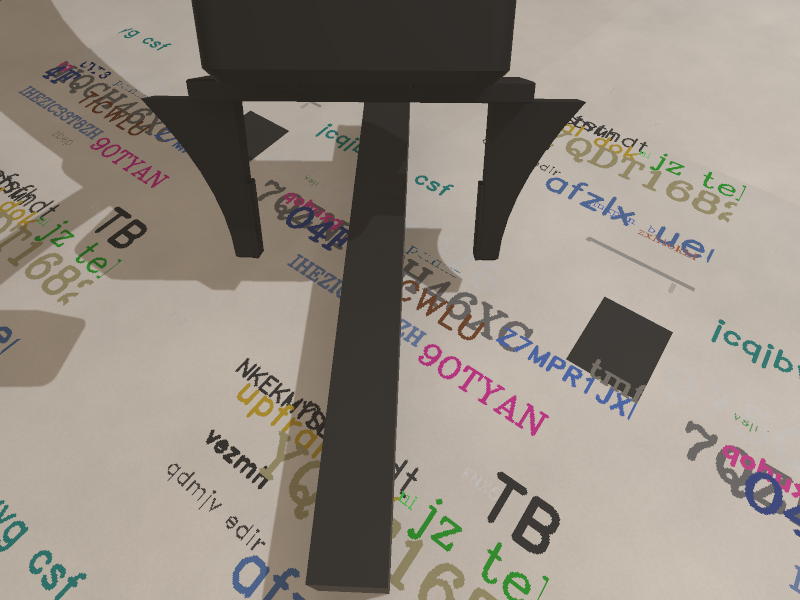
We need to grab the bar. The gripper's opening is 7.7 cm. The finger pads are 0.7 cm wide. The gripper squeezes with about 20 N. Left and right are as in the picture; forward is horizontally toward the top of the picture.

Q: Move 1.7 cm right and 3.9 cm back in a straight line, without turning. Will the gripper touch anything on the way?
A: No
